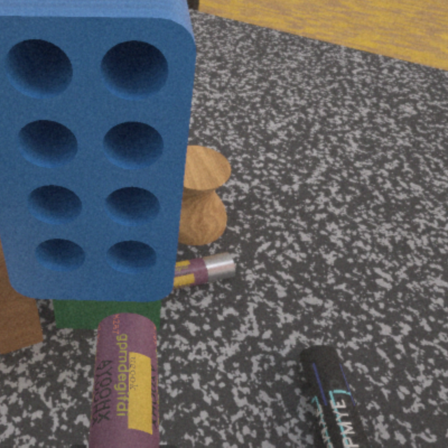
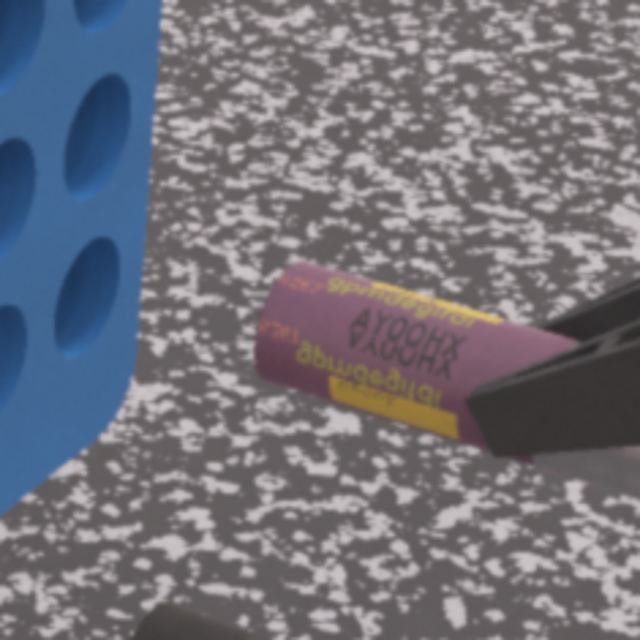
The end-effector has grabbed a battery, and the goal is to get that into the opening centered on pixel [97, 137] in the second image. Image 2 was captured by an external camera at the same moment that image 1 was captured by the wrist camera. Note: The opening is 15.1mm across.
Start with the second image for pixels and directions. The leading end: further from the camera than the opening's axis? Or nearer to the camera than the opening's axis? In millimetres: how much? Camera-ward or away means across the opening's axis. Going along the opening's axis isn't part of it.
Further, 7.1 mm

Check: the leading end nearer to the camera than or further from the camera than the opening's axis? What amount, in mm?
Further, 7.1 mm

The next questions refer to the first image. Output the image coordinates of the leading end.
x=127, y=328

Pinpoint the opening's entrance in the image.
x=132, y=207

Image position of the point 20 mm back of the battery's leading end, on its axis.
x=124, y=418

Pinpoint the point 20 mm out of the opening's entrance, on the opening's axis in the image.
x=130, y=269

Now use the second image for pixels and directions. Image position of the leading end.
x=282, y=320

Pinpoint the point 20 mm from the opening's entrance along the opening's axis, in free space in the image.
x=253, y=182

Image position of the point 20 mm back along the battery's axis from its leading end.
x=447, y=370

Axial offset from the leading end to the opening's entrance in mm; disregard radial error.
25.4 mm

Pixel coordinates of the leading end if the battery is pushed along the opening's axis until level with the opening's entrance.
x=87, y=259

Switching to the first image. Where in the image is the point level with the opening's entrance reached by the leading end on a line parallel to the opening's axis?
x=129, y=245
